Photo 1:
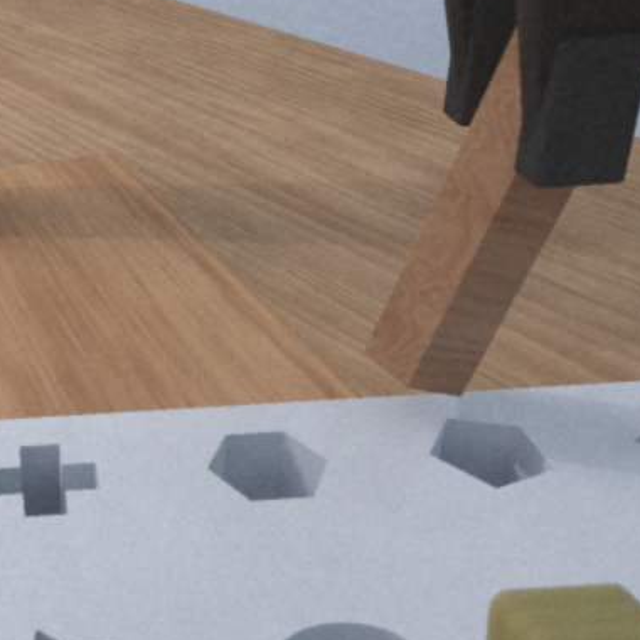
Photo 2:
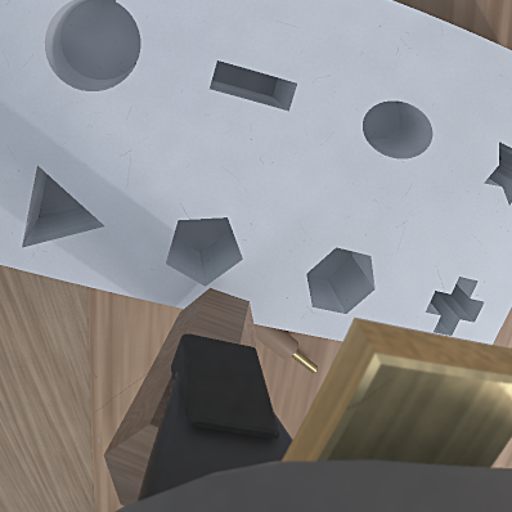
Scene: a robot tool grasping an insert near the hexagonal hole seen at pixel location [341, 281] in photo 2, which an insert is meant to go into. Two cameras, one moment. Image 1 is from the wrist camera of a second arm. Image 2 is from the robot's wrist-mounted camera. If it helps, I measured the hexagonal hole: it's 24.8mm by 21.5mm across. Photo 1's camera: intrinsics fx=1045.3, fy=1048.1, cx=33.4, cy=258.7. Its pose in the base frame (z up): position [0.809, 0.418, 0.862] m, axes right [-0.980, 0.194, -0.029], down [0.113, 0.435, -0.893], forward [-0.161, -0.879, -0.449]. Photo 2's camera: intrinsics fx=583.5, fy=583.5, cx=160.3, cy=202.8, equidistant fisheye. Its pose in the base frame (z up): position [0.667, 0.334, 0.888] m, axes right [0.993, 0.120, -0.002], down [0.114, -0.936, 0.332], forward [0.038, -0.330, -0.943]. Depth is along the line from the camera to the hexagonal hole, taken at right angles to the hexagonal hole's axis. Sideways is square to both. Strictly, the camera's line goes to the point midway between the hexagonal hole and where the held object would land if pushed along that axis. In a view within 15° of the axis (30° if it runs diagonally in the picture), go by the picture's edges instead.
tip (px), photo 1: [416, 361]
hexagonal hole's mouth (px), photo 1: [267, 464]
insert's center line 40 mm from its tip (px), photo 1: [497, 199]
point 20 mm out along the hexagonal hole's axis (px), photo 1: [275, 381]
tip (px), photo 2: [218, 325]
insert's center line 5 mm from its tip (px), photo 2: [216, 332]
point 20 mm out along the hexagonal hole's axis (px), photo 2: [360, 313]
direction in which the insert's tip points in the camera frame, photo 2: [0.22, -0.19, 0.96]
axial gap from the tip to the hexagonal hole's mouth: 10.3 mm
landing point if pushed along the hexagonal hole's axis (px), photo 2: [215, 308]
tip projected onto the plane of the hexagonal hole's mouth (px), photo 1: [409, 401]

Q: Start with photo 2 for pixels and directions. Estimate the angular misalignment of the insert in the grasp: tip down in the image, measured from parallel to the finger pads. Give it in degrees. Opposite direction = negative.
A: 5

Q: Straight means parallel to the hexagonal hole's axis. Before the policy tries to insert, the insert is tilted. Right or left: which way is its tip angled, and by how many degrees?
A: Right, 8 degrees

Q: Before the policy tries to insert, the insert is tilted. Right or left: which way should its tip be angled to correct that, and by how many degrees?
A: Left, 8 degrees

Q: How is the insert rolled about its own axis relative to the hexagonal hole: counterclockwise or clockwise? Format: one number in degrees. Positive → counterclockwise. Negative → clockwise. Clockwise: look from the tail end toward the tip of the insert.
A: -1

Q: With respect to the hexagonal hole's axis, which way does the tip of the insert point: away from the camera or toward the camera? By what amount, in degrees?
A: away, 12°

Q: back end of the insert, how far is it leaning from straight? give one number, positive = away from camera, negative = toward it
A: -12°

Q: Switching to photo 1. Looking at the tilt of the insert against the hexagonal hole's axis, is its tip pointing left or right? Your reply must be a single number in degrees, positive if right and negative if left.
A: -15

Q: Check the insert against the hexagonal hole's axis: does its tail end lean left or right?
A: right
